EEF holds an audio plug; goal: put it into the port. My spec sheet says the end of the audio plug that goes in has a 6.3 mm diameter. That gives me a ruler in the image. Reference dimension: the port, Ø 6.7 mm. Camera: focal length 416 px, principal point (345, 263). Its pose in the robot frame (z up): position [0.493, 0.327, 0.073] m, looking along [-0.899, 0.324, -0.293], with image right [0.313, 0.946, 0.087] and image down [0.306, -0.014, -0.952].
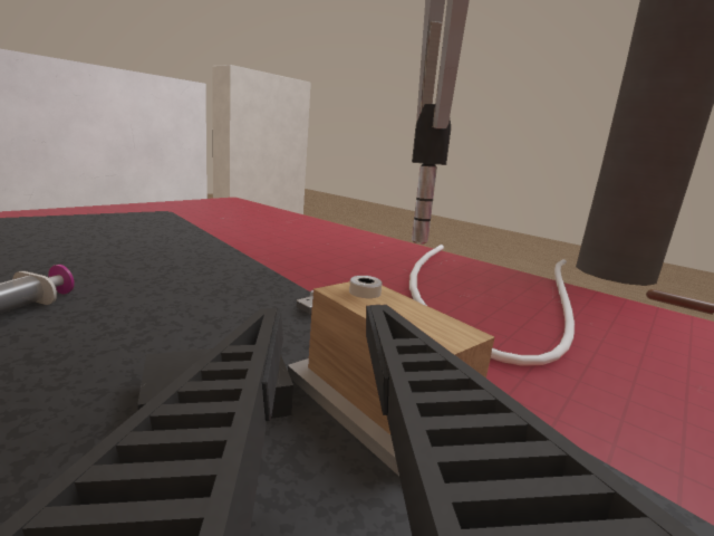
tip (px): (419, 243)
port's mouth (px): (366, 280)
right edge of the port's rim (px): (374, 281)
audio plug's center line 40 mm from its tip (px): (432, 135)
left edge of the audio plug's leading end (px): (413, 242)
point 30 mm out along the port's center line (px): (374, 204)
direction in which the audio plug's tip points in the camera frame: [-0.07, 0.96, 0.26]
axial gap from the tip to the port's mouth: 15.8 mm
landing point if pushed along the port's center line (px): (413, 281)
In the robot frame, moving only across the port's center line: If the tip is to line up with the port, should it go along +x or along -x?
-x
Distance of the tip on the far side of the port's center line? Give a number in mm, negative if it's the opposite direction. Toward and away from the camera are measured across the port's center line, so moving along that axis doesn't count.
+6.8
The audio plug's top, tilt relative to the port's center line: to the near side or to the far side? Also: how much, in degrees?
far side, 2°
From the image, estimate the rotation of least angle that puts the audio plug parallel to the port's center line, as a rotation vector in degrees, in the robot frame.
[0, 2, 0]
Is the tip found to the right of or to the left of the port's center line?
right
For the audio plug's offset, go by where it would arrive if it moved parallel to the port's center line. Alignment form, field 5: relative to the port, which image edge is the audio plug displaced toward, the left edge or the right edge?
Right edge
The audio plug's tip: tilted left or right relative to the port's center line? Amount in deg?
right, 1°
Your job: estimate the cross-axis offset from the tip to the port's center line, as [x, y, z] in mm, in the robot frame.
[-2.2, -19.7, 0.0]
